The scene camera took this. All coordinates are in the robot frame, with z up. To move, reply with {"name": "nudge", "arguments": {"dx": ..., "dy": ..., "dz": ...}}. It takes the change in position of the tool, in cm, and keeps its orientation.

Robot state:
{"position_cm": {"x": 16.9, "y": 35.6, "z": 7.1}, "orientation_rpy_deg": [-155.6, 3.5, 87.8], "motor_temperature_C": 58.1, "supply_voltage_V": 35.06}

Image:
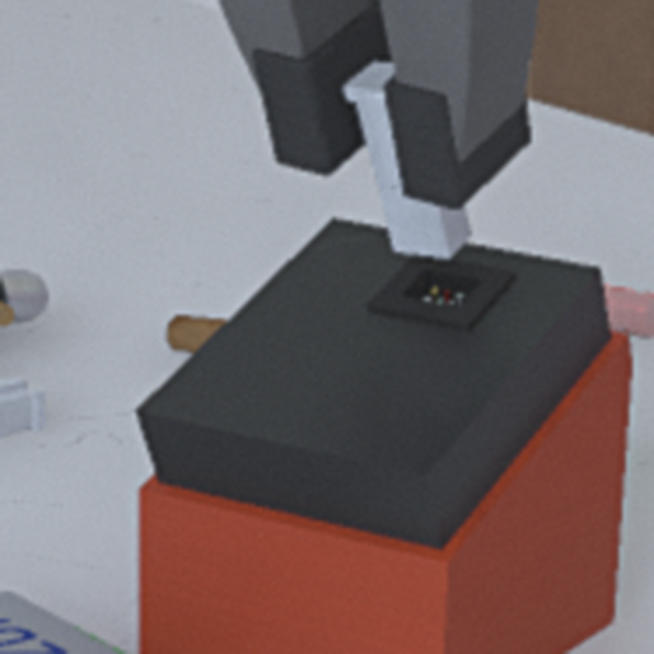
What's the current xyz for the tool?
{"x": 16.9, "y": 35.6, "z": 7.1}
